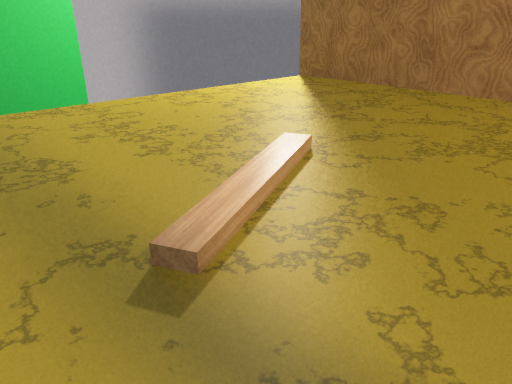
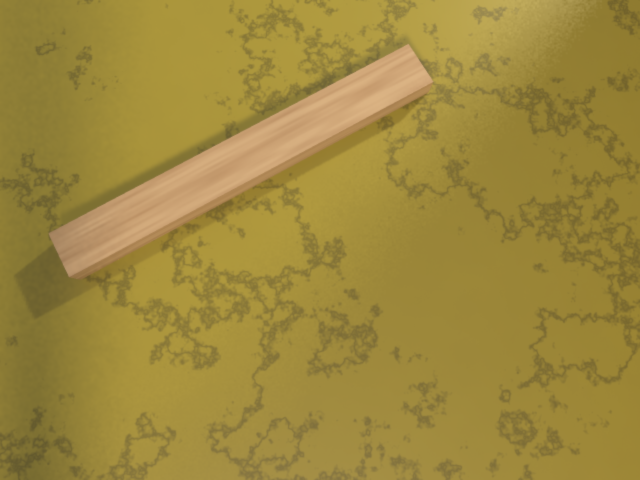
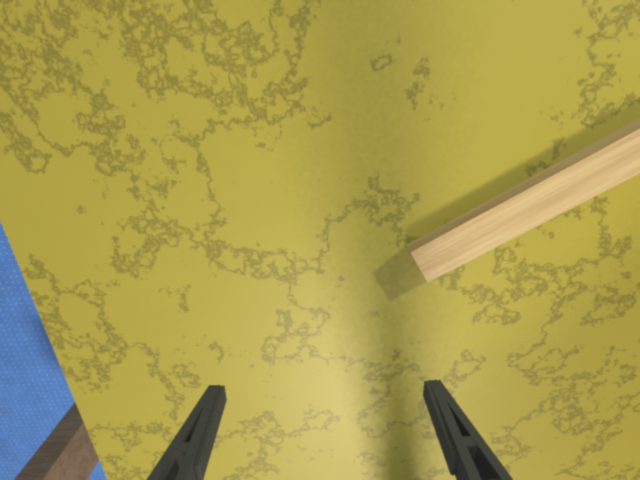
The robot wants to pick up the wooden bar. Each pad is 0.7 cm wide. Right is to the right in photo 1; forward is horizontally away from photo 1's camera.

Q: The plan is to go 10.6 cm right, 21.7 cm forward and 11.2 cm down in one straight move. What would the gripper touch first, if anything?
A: Nothing
